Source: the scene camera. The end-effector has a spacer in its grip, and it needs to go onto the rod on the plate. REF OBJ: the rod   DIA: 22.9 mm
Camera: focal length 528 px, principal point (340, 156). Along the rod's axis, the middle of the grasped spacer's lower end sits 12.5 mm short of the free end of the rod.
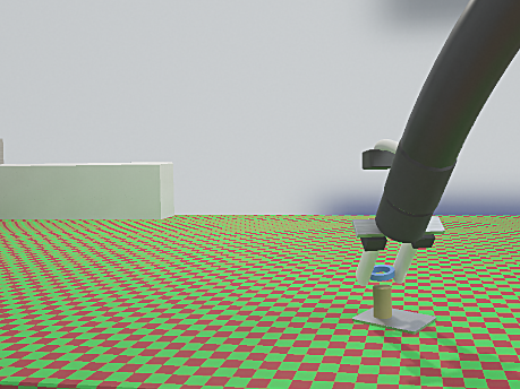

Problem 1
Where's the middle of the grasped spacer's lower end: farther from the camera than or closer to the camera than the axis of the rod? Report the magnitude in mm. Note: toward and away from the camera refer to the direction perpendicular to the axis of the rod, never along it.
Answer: Hard to tell from this view: somewhere between 2.0 mm closer and 20.0 mm farther. I'd look again from closer, or from another side.
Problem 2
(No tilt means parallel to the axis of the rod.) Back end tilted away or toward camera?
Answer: toward
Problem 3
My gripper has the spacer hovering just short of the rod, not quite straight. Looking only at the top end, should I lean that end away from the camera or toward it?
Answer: Away from the camera.
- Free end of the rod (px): (382, 286)
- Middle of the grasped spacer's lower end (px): (381, 275)
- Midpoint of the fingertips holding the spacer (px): (379, 277)
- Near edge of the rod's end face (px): (382, 289)
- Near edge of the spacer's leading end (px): (381, 281)
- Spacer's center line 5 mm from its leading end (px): (380, 272)
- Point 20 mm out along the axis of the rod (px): (381, 270)
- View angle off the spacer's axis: 68°
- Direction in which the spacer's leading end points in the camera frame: [0.08, 0.98, 0.16]
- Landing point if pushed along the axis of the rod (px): (381, 285)
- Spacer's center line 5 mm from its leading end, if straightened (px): (380, 271)
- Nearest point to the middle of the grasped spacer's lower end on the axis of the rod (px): (381, 276)
